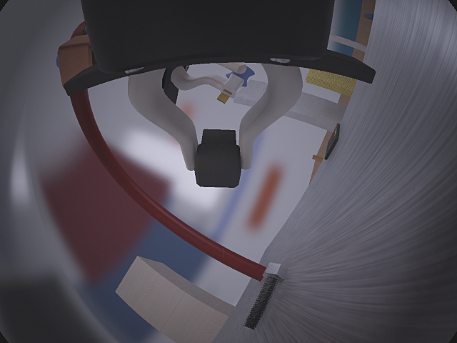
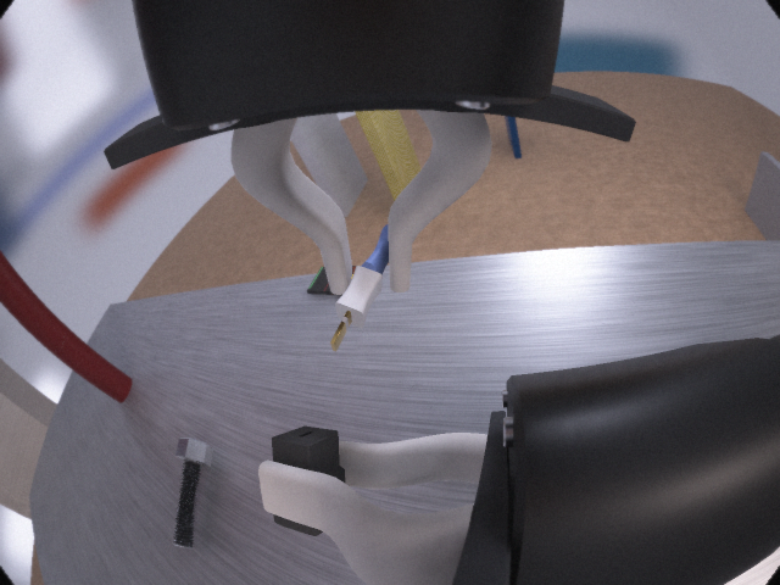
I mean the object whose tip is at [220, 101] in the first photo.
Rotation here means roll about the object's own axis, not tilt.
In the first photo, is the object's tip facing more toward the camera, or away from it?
Toward
